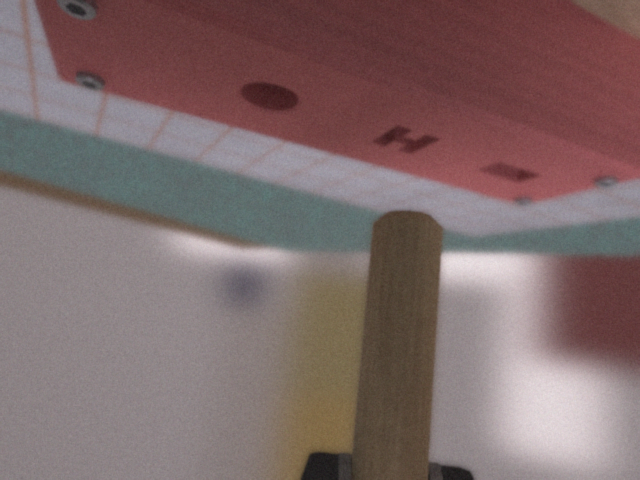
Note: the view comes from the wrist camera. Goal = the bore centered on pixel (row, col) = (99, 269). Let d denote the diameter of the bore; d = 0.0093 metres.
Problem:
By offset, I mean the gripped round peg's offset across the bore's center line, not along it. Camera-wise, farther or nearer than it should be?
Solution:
Nearer

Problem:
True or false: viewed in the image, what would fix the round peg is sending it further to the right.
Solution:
False
